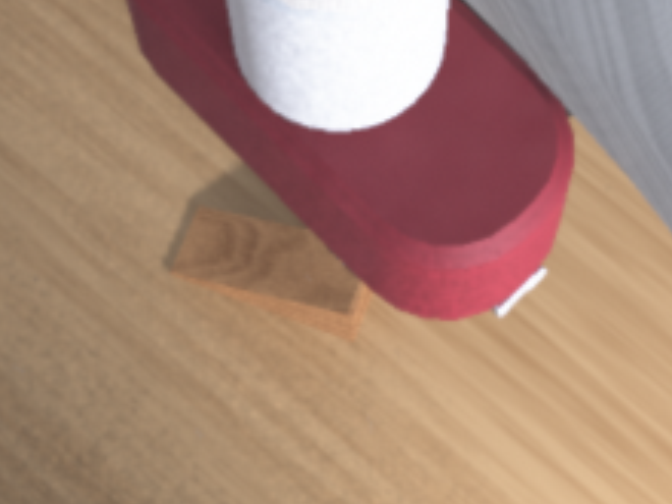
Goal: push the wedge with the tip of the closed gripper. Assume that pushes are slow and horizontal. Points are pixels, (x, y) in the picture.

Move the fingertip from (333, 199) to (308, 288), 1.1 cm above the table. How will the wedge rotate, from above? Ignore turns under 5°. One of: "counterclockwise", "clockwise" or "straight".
clockwise

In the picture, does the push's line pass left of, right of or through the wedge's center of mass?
Right of it

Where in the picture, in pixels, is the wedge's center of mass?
(299, 274)

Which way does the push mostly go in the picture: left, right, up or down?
down
